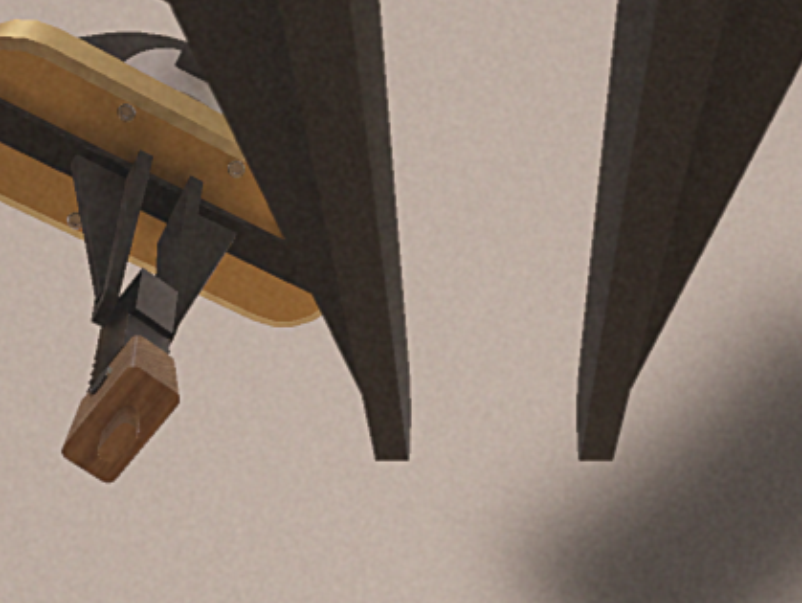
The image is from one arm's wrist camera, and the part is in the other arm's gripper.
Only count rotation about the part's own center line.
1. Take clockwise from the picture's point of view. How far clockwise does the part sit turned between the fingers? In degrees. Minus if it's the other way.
+11
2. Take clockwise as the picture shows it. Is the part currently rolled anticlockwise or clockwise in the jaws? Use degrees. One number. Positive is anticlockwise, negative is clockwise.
-11
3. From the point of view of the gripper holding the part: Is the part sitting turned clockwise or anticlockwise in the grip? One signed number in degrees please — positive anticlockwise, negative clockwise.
+11
